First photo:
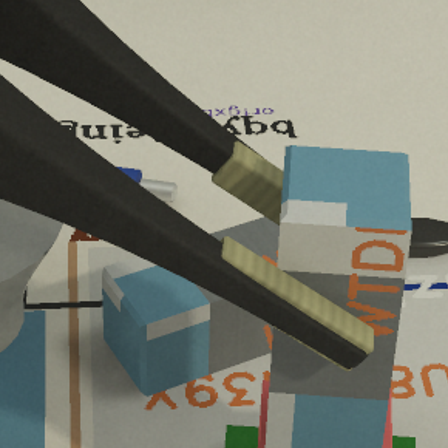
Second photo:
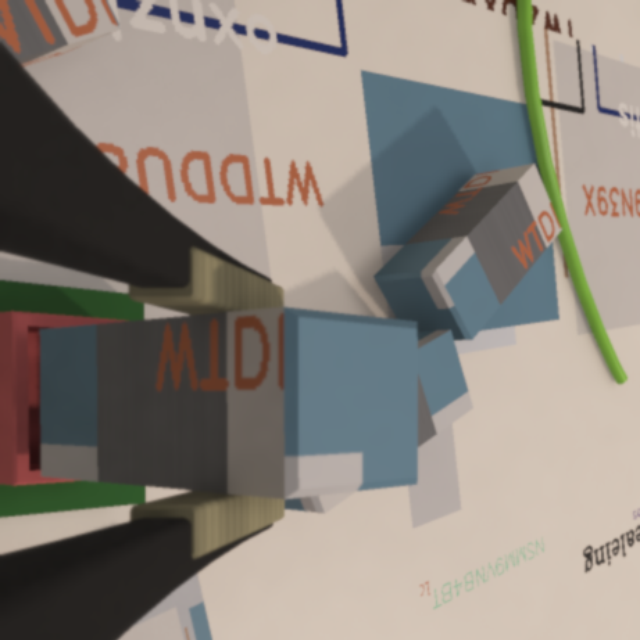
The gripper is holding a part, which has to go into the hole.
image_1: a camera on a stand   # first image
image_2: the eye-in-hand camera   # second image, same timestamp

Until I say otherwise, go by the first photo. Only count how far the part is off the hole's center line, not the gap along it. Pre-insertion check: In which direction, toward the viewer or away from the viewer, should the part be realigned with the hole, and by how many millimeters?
Away from the viewer, 0.8 mm
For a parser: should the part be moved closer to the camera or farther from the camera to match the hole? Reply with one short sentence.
It should be moved farther from the camera.
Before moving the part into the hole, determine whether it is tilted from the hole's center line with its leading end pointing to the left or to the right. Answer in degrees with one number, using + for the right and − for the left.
0
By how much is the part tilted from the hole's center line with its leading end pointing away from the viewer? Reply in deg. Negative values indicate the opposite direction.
0
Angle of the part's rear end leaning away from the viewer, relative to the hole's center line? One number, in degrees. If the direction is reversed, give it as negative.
0
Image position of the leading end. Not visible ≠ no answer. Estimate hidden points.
(323, 418)
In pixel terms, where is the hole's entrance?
(325, 429)
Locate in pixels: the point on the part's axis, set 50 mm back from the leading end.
(342, 231)
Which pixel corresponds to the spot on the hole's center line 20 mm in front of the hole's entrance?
(332, 360)
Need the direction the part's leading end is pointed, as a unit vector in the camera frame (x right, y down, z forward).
[-0.05, 0.78, 0.63]
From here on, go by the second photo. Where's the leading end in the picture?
(108, 403)
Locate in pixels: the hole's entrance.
(100, 398)
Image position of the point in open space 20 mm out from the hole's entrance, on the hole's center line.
(166, 398)
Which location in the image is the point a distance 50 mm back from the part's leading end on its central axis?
(303, 403)
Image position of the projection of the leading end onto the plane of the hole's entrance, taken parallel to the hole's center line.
(96, 403)
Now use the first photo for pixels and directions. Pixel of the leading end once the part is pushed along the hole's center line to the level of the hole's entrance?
(322, 431)
